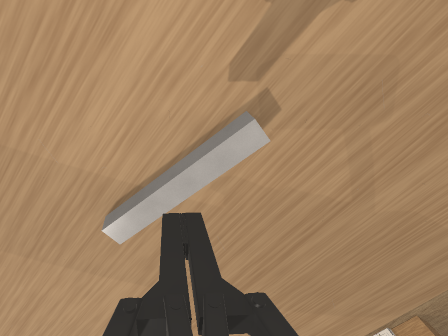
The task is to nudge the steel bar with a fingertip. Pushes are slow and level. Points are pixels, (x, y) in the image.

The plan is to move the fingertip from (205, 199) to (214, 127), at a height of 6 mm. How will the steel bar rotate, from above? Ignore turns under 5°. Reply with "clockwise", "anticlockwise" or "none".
anticlockwise
